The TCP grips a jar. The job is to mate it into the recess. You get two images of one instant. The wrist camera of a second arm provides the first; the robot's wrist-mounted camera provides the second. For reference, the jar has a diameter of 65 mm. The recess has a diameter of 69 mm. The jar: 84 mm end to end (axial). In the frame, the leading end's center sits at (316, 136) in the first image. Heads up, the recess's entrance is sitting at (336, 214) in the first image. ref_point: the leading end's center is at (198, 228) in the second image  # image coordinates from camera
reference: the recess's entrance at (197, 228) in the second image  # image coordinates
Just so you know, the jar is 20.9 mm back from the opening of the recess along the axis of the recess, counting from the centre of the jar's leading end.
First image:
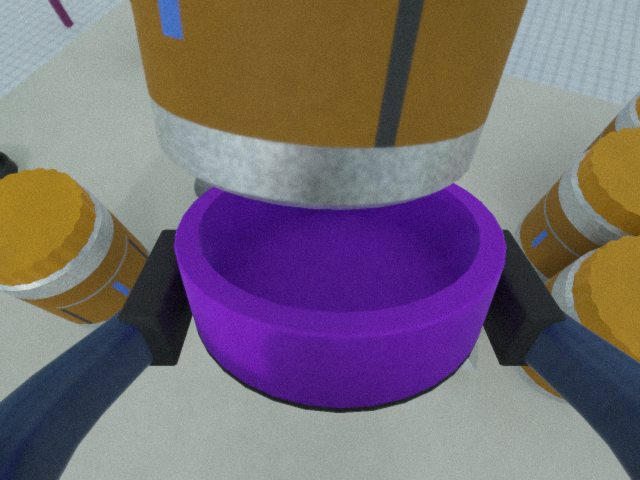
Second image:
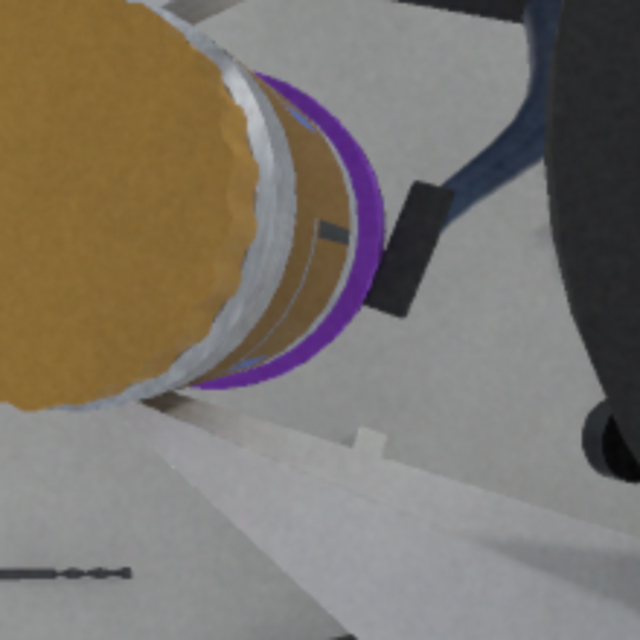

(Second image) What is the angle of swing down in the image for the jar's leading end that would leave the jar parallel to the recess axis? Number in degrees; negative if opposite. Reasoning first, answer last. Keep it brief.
Leading end at (198, 228)
50 mm back along its center line: (108, 211)
If it were straight, that would be at (127, 227)
The difference has a component of 15.9 px up in the image
At about 5.72 px/mm, that's 15.9 / 5.72 = 2.8 mm
Its tail end leans asin(2.8 / 50) = 3° that way, so its leading end points down in the image
=> -3
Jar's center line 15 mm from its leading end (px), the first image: (321, 62)
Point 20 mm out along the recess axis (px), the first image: (338, 137)
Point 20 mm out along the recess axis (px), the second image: (175, 228)
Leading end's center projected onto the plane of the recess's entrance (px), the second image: (219, 228)
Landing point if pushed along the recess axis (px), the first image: (317, 218)
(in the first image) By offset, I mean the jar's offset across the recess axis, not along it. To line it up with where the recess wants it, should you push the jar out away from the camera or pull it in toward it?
Push out
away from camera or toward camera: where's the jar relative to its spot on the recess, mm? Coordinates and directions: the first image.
toward camera, 1.8 mm
